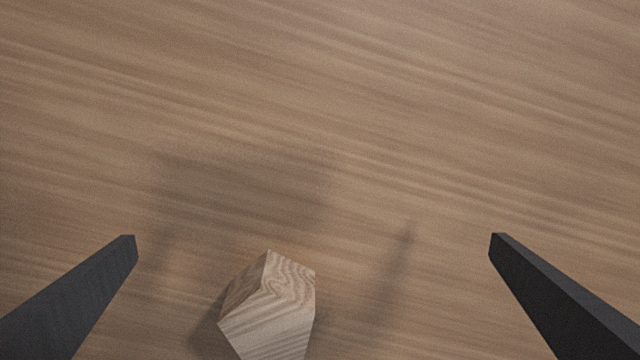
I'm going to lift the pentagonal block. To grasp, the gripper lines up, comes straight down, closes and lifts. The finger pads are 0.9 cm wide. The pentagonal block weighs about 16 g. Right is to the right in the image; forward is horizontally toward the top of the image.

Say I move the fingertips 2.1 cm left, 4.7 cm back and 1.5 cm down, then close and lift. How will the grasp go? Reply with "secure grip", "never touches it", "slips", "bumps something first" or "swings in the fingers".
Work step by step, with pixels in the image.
Open fingertips: (118, 341) and (393, 338)
Their height above the table: 3.8 cm
Way in: clear.
Between the pads: nothing. They close 1.0 cm short of it.
Answer: never touches it
